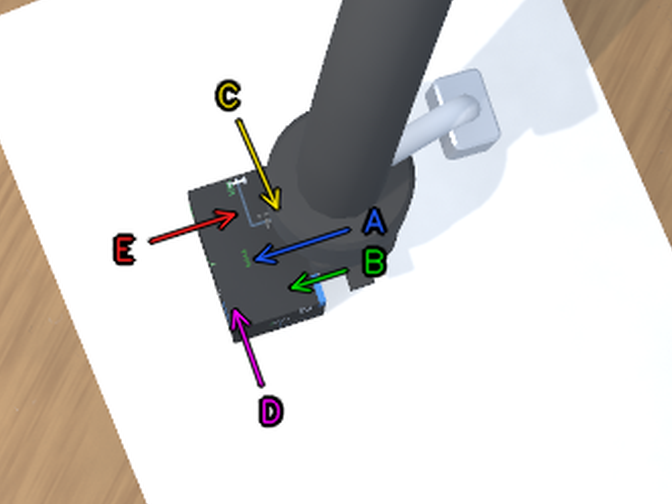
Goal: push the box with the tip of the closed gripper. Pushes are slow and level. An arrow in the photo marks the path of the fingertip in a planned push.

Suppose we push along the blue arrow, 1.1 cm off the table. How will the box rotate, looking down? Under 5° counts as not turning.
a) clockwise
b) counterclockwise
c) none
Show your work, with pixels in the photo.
The push goes from [348, 229] to [257, 259].
In the photo, it goes mostly left.
The center of mass is at [256, 254]. Projected to the push's height, it's at [256, 259].
The push's line passes through the center of mass.
Pushing left, through the center of mass, slides it with almost no turn.
Answer: c
